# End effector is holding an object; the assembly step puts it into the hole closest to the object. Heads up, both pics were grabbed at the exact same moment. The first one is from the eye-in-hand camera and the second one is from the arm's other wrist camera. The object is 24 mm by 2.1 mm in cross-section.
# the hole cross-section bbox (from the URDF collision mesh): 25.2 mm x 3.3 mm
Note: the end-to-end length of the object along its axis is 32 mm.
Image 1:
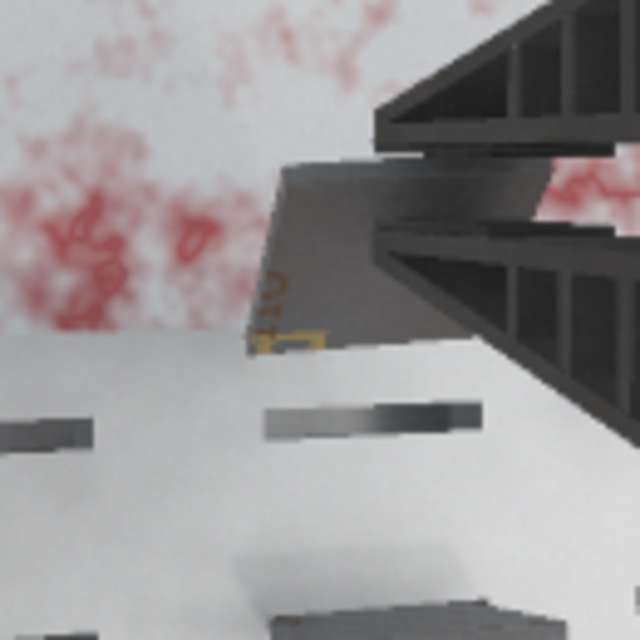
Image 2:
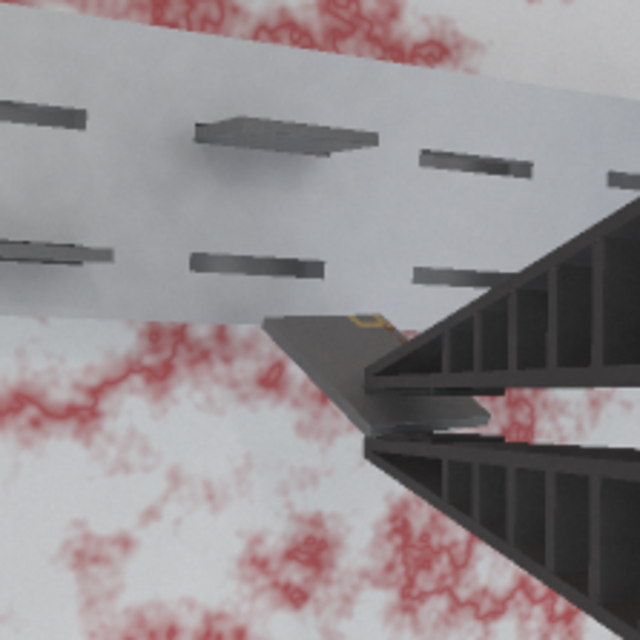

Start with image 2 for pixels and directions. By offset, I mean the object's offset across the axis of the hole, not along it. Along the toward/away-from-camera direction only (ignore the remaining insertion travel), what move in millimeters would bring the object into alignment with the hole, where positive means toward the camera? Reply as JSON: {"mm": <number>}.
{"mm": 6.5}
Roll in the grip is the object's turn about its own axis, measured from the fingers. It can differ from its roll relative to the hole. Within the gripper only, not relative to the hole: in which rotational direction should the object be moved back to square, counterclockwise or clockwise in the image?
Clockwise
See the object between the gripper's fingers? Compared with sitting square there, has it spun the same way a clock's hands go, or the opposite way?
It has spun the opposite way to a clock's hands, by 4°.
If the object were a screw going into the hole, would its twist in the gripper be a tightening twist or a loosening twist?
It would be a loosening twist of 4 degrees.
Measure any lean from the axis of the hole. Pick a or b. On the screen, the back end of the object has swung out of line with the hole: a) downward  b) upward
a
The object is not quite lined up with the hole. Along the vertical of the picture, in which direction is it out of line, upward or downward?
Downward
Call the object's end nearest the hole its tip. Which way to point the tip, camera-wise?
Away from the camera.
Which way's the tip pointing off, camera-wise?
Toward the camera.
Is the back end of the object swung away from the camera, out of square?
Yes
